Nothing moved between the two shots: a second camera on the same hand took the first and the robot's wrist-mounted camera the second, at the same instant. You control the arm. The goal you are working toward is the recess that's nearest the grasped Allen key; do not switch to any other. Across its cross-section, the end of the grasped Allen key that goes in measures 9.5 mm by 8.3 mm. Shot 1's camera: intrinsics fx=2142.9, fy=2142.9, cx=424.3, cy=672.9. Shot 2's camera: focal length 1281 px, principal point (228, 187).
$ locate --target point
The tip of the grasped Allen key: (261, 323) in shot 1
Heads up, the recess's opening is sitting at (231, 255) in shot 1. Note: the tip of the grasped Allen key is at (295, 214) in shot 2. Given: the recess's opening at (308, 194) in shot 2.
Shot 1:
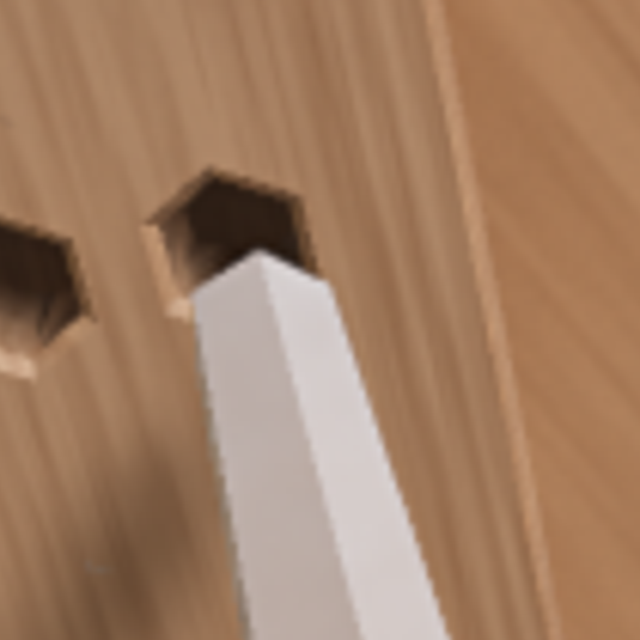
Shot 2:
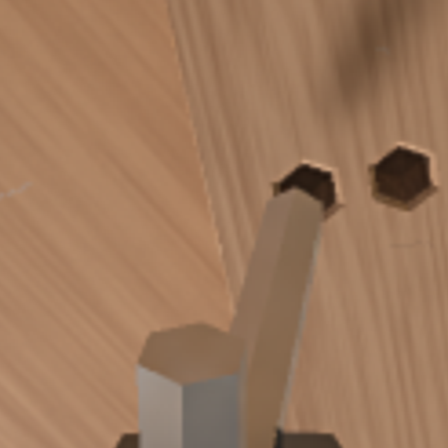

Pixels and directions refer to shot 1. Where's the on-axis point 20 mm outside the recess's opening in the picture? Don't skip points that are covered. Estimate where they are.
(204, 389)

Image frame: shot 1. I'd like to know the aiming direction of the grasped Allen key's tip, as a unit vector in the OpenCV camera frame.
[-0.16, -0.50, 0.85]

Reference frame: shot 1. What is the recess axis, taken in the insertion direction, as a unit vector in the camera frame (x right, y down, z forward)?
[0.00, -0.54, 0.84]

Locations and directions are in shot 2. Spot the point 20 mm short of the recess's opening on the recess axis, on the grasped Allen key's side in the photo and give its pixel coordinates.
(316, 251)

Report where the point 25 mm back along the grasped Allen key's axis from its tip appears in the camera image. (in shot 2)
(274, 300)

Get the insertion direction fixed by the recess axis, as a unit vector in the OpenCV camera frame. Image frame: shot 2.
[0.00, -0.40, 0.92]

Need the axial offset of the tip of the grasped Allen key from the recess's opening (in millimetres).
9.2

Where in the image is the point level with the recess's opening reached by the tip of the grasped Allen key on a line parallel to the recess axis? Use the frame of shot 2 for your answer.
(292, 190)

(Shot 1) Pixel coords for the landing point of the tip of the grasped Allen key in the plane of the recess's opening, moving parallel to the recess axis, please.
(270, 265)

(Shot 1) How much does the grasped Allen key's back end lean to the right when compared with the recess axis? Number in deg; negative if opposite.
8

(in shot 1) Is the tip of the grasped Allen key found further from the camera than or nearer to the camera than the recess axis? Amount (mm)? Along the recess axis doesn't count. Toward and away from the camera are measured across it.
0.2 mm further

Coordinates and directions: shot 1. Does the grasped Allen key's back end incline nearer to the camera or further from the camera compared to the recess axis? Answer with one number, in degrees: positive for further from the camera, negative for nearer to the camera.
-4

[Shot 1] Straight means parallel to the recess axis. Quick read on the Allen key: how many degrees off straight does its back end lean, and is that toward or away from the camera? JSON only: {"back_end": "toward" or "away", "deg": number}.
{"back_end": "toward", "deg": 4}

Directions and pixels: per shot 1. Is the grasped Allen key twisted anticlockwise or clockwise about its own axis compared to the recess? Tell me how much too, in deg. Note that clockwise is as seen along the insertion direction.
11 deg clockwise

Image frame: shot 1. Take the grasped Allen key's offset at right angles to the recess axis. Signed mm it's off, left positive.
-2.5 mm
